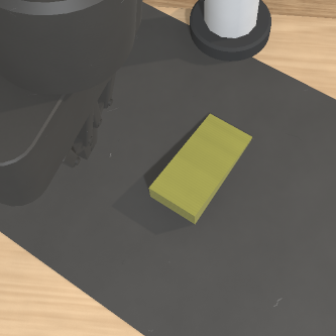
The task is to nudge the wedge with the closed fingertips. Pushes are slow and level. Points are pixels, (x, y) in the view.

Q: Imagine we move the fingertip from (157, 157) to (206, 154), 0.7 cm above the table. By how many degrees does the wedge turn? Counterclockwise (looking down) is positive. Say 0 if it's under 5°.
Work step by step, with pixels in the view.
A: In the view, it goes mostly right.
The center of mass is at (195, 174).
The push's line passes above the center of mass.
Pushing right, above the center of mass, turns it clockwise.
Answer: -21
